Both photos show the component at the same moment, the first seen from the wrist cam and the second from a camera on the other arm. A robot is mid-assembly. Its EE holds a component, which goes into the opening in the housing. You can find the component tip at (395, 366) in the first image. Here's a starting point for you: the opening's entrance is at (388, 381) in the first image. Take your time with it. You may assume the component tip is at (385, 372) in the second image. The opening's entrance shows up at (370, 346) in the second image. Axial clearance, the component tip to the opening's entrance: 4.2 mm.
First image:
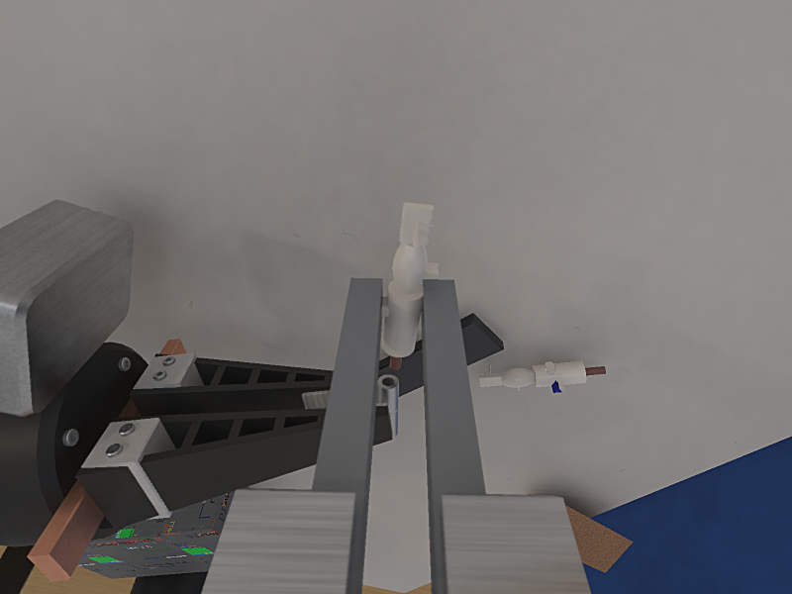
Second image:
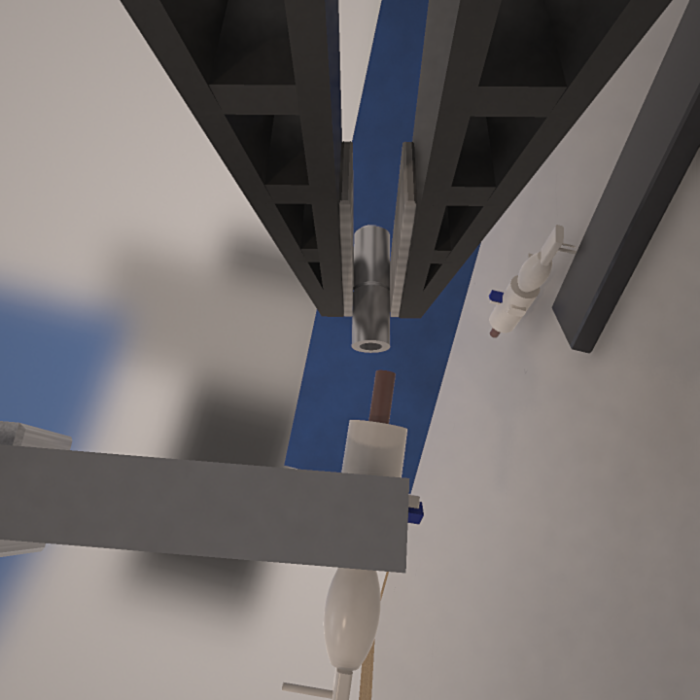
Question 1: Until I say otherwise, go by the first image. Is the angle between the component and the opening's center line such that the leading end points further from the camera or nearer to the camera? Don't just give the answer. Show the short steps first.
If it were straight, the component would be seen about 50° from end-on
It's seen about 42° from end-on
Its tail end leans 50 - 42 = 8° nearer to the camera, so its leading end points further from the camera
So: Further
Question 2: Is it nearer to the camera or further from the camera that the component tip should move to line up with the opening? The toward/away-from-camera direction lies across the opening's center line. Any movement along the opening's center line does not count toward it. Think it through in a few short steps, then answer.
The first image: leading end at (395, 366), opening at (388, 381)
The second image: leading end at (385, 372), opening at (370, 346)
Let g be the gap along the axis, d the offset away from the first image's camera, and s the offset to the right in the first image
s ≈ 2.3 mm
In the first image it looks 5.0 mm out along the axis: 0.74 g + 0.67 d - 0.01 s = 5.0
In the second image it looks 2.8 mm across the axis (right is positive): 1.0 d - 0.03 s = 2.8
Solving: g = 4.2 mm, d = 2.9 mm
So: Nearer
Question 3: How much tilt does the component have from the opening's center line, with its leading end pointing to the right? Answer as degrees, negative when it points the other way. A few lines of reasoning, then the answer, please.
Leading end at (395, 366)
50 mm back along its center line: (413, 237)
If it were straight, that would be at (396, 225)
The difference has a component of 17.3 px to the right
At about 3.73 px/mm, that's 17.3 / 3.73 = 4.6 mm
Its tail end leans asin(4.6 / 50) = 5° that way, so its leading end points to the left
So: -5
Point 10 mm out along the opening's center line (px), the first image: (388, 358)
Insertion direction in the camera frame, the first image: [-0.01, 0.85, 0.53]
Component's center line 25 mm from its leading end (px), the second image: (366, 512)
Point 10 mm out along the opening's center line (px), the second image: (370, 400)
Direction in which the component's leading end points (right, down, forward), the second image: [0.15, -0.96, 0.22]
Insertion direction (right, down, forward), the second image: [0.02, -0.95, 0.32]
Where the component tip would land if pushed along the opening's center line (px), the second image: (385, 350)
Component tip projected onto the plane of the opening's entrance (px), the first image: (395, 375)
